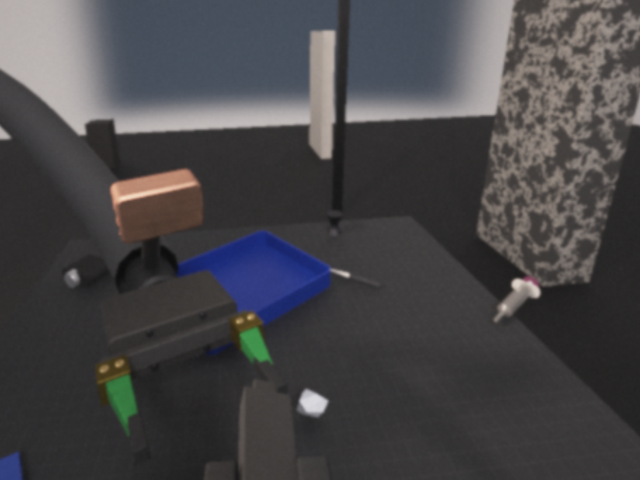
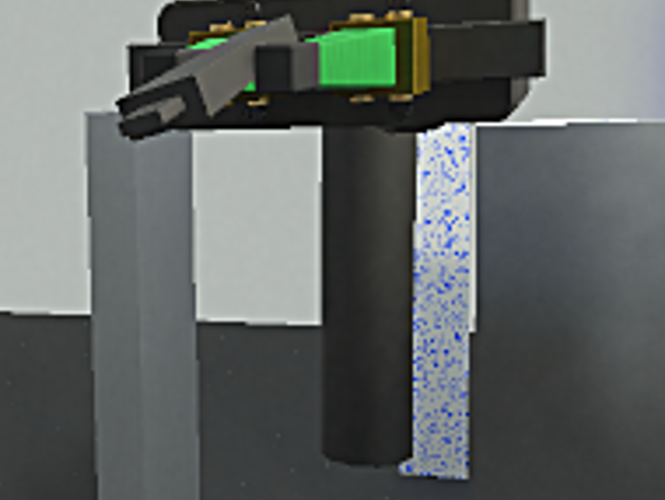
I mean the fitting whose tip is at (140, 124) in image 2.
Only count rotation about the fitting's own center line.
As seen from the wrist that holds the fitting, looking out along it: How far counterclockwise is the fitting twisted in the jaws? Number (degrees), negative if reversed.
-15

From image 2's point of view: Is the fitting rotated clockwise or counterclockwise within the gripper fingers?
counterclockwise

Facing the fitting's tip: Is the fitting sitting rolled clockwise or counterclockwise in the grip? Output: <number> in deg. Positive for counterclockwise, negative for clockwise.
15

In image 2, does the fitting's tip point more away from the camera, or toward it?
toward

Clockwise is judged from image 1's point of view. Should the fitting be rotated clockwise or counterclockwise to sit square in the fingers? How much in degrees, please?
15° counterclockwise
